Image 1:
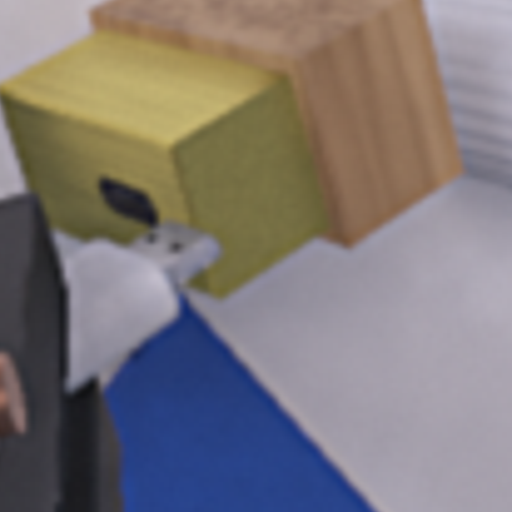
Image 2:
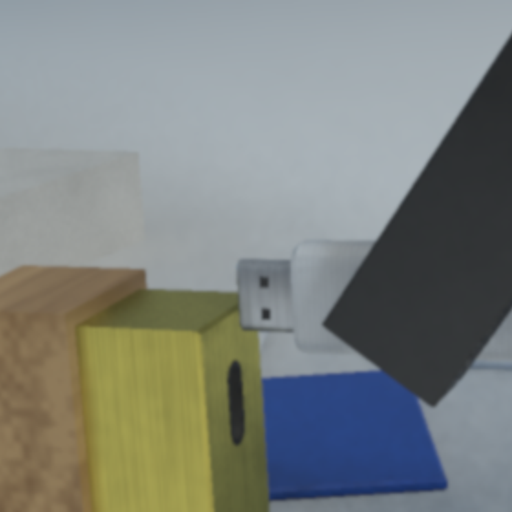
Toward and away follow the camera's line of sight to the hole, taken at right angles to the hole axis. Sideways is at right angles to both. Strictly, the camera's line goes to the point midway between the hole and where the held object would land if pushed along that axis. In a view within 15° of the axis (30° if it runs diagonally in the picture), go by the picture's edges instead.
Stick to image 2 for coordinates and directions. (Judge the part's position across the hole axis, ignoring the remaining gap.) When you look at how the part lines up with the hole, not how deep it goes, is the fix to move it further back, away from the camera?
Yes
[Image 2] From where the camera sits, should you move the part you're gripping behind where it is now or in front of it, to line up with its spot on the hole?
Behind
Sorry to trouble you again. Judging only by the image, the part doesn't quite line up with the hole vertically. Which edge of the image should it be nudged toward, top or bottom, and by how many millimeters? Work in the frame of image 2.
Bottom, 12.3 mm
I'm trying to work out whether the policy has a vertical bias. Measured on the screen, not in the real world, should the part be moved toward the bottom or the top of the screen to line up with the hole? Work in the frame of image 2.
Bottom
